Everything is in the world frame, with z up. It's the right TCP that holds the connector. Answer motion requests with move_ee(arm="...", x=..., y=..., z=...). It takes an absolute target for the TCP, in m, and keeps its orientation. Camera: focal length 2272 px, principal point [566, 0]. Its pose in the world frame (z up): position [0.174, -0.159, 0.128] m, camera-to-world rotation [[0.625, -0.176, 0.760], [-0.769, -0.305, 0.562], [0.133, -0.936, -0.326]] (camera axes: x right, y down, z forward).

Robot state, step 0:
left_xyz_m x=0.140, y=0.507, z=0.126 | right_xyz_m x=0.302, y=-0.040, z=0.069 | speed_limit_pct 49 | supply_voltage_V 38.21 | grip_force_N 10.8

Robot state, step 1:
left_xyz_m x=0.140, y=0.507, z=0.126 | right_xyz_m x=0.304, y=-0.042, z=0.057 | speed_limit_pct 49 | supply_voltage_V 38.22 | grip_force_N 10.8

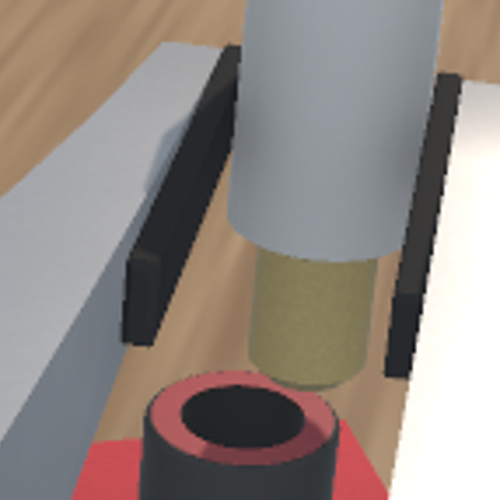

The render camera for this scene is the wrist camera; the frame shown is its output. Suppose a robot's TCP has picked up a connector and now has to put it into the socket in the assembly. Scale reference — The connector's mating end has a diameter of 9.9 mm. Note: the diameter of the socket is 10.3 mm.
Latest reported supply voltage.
38.22 V

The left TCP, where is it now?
x=0.140, y=0.507, z=0.126
